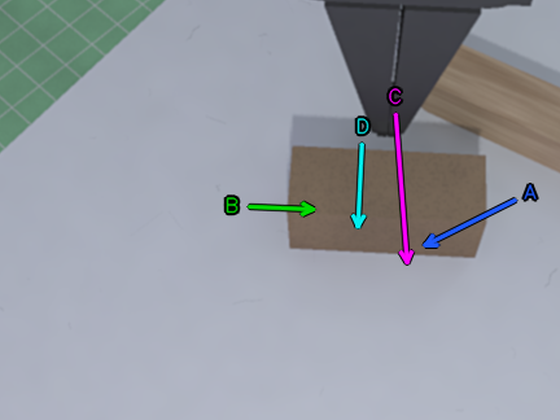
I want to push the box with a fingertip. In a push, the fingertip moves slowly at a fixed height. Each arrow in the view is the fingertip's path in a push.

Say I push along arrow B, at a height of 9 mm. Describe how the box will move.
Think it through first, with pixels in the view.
The push goes from (249, 206) to (313, 209).
In the view, it goes mostly right.
The center of mass is at (385, 203). Projected to the push's height, it's at (384, 212).
The push's line passes through the center of mass.
Pushing right, through the center of mass, slides it with almost no turn.
Answer: It slides along with almost no turn.
